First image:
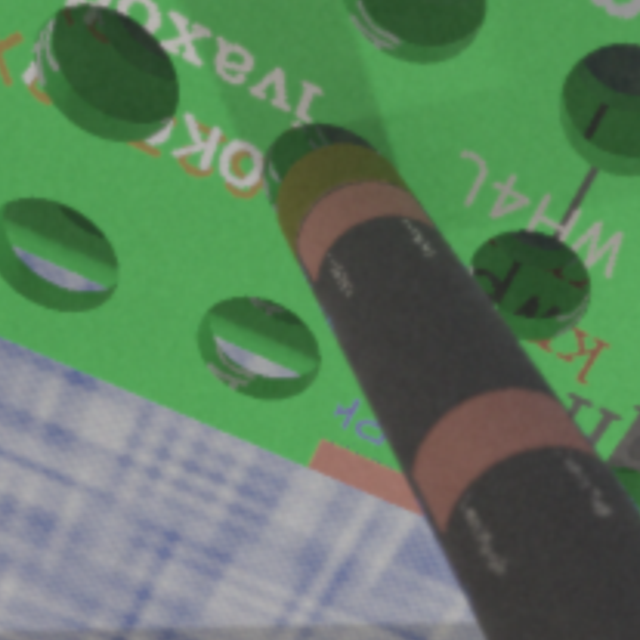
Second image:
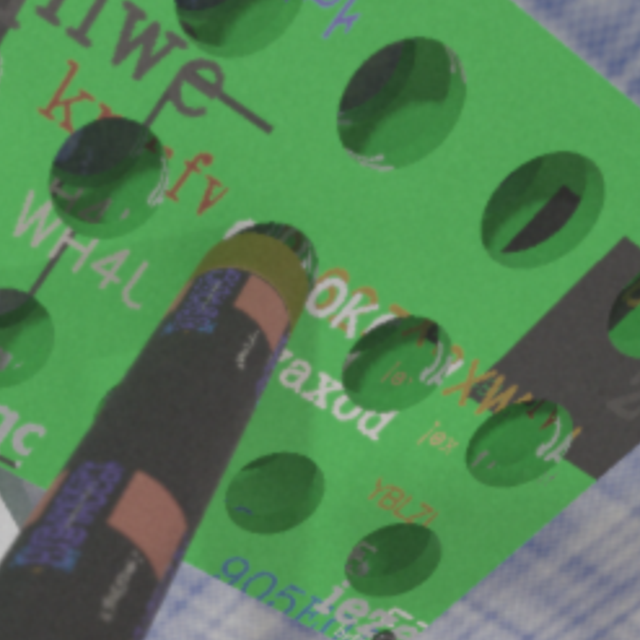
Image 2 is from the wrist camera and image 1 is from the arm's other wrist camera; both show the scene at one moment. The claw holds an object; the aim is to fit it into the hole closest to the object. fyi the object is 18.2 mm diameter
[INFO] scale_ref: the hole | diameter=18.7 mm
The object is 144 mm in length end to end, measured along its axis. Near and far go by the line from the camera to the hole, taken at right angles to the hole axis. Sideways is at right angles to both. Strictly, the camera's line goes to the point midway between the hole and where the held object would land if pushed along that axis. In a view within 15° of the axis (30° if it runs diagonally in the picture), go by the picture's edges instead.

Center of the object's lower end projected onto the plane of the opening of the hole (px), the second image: [244, 274]

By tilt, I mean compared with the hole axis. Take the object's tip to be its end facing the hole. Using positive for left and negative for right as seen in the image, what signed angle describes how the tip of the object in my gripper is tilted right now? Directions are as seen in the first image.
20°

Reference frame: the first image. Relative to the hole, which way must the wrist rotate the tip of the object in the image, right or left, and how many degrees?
Right, 20 degrees
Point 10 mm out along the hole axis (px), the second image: [274, 304]
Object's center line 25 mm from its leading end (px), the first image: [388, 282]

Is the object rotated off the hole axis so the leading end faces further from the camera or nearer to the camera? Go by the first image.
Further

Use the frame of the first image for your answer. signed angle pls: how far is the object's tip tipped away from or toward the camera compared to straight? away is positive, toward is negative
+16°
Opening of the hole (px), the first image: [329, 187]
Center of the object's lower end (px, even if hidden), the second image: [250, 286]
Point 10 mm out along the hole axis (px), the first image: [313, 219]
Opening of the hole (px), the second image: [260, 278]

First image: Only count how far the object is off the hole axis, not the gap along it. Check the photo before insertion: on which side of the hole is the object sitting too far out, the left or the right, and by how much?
The right, 3 mm
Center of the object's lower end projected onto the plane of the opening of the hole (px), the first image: [349, 191]
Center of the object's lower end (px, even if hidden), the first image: [342, 206]
